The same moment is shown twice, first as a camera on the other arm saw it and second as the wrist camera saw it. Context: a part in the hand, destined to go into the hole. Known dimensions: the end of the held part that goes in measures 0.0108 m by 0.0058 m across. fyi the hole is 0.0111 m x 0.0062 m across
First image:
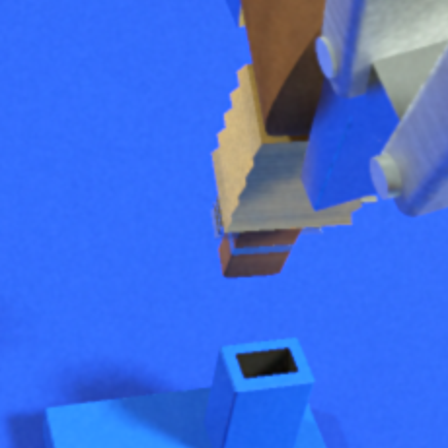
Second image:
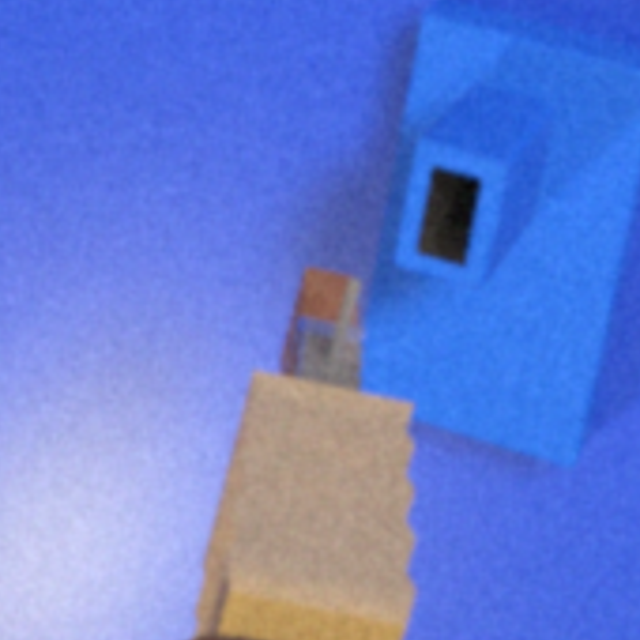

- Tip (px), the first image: (247, 265)
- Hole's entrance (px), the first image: (266, 363)
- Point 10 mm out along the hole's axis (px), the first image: (275, 329)
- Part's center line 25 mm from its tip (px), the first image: (273, 206)
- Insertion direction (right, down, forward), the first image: [-0.05, 0.73, 0.68]
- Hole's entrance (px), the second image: (448, 216)
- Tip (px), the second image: (320, 306)
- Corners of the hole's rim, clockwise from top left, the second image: (431, 164), (483, 178), (465, 268), (414, 253)
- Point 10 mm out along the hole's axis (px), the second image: (423, 246)
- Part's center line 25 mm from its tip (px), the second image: (310, 442)
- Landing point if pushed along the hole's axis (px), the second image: (382, 238)
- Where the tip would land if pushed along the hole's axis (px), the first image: (231, 336)
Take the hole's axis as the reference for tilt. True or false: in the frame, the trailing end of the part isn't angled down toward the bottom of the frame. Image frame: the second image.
False
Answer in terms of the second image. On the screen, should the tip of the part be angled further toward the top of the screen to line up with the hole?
No
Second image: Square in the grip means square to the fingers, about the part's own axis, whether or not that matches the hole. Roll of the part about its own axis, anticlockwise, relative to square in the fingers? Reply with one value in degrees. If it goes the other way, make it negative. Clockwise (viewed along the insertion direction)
-11
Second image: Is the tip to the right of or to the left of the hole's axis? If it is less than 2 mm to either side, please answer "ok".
Left
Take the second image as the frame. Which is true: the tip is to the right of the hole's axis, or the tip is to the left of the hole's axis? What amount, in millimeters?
8 mm left
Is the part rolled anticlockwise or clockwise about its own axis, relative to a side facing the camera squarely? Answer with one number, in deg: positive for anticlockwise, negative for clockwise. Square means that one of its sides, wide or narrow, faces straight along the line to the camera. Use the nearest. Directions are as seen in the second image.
-9
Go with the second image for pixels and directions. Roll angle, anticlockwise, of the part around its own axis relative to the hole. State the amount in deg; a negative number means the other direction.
-5
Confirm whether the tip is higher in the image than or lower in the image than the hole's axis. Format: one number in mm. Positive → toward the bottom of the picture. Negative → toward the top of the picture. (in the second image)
3
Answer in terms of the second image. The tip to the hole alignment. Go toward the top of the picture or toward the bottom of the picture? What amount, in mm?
3 mm up
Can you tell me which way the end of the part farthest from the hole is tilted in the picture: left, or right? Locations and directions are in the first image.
Right
